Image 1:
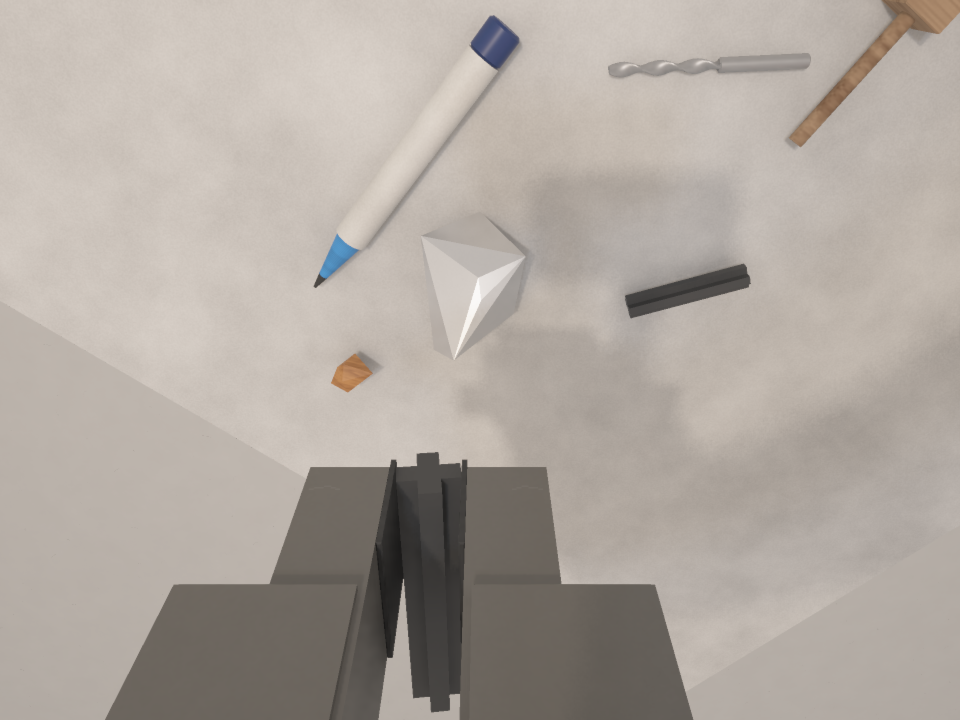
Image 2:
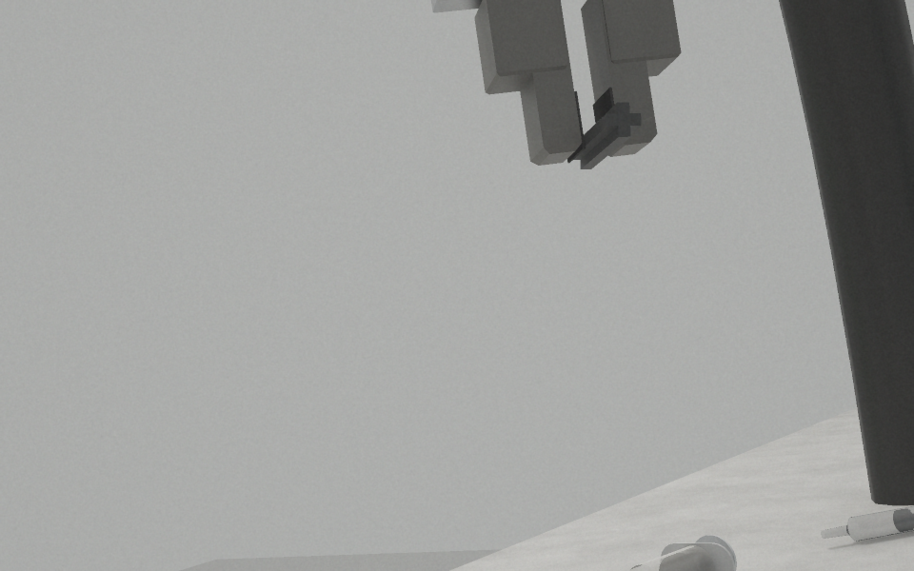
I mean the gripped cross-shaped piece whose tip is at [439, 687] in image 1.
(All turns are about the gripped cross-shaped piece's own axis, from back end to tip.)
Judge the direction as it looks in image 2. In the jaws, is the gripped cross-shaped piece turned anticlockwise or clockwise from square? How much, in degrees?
Clockwise, 6°

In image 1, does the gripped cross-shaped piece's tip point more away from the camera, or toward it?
Away

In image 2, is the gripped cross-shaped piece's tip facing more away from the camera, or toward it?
Toward

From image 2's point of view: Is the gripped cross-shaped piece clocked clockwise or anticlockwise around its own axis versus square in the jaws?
Clockwise
